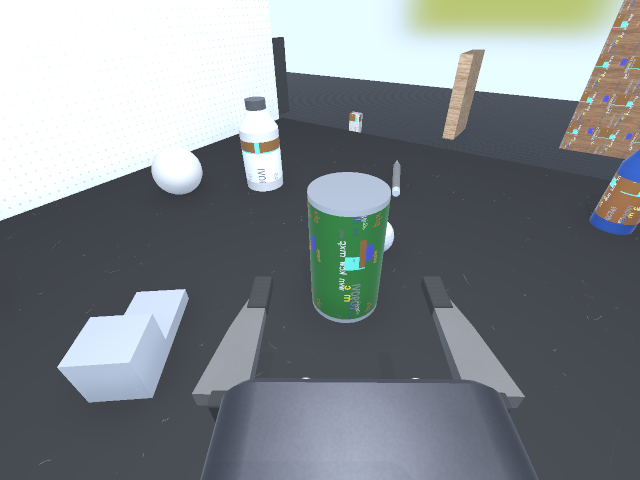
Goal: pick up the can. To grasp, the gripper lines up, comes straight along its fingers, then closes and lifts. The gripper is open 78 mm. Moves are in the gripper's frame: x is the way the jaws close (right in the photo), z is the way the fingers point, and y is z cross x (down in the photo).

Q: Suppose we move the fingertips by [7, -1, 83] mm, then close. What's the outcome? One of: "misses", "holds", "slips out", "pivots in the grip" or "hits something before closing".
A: slips out

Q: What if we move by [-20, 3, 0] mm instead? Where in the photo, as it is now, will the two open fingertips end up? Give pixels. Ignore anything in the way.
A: [236, 285] and [382, 285]

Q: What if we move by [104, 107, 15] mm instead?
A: [426, 369] and [530, 370]

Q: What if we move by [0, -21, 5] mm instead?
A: [269, 243] and [426, 243]

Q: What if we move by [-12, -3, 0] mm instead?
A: [249, 277] and [398, 276]

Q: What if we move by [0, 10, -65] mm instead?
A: [252, 417] and [458, 419]

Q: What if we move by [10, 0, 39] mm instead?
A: [296, 237] and [421, 236]

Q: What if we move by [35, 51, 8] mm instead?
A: [337, 330] and [459, 331]
